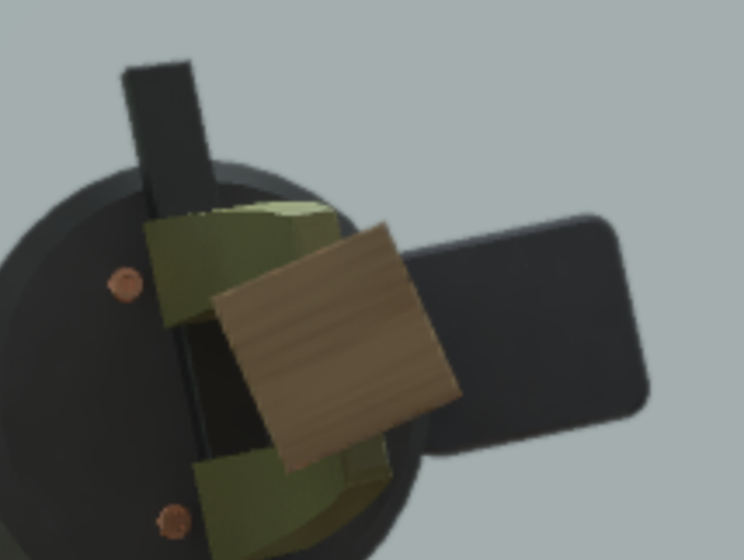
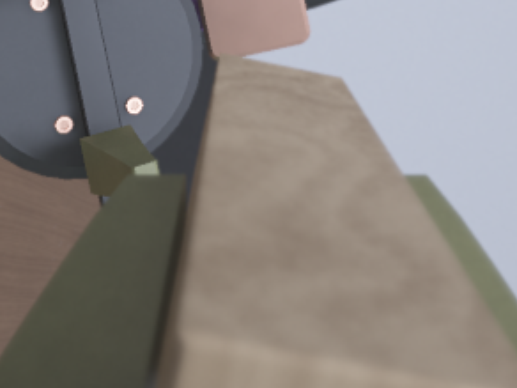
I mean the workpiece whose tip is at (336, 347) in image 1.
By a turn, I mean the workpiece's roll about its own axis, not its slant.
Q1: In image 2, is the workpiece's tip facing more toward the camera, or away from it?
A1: Away
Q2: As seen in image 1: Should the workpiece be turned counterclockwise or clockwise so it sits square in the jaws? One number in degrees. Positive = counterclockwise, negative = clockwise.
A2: -12
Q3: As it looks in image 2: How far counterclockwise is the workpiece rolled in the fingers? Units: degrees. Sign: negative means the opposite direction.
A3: -12
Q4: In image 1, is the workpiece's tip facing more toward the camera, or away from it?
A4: Toward
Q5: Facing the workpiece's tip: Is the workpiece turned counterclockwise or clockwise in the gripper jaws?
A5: Counterclockwise
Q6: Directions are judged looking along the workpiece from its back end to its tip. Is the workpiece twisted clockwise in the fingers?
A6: Yes
